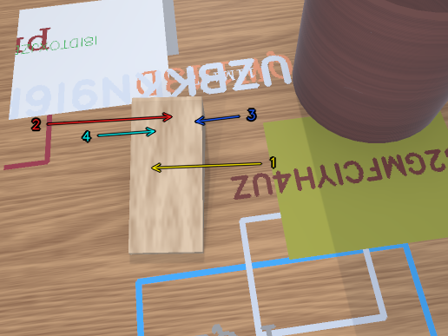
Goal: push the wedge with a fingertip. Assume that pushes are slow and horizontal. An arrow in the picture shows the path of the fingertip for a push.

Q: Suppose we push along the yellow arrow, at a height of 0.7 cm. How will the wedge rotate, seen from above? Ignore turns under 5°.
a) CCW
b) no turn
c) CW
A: c
